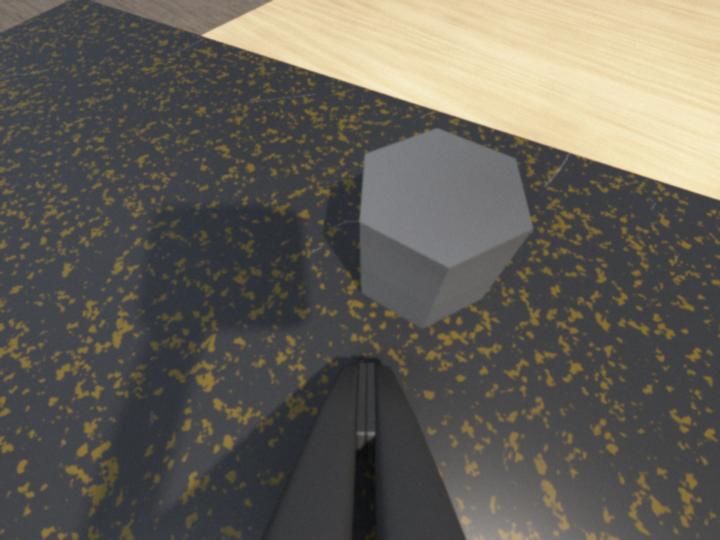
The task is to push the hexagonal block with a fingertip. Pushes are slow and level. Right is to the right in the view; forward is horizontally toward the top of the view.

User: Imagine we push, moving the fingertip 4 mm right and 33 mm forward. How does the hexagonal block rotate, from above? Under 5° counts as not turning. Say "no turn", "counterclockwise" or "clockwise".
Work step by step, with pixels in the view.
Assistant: The push goes from [366, 375] to [377, 281].
In the view, it goes mostly up.
The center of mass is at [429, 233]. Projected to the push's height, it's at [421, 260].
The push's line passes left of the center of mass.
Pushing up, left of the center of mass, turns it clockwise.
Answer: clockwise
